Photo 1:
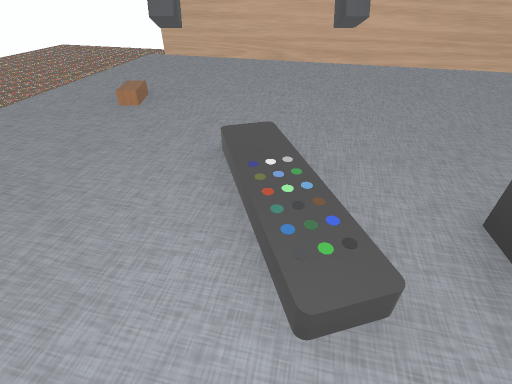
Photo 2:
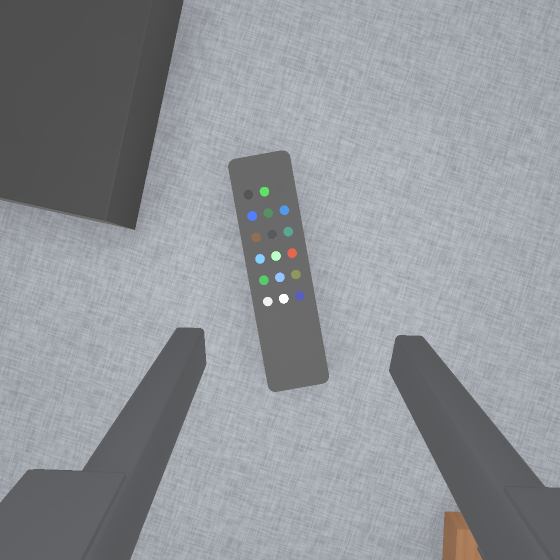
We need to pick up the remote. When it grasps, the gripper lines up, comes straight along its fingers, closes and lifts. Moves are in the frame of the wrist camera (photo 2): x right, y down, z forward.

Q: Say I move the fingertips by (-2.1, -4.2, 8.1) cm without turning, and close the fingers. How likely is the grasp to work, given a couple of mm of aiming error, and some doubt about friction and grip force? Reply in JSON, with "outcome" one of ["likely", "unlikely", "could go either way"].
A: {"outcome": "could go either way"}
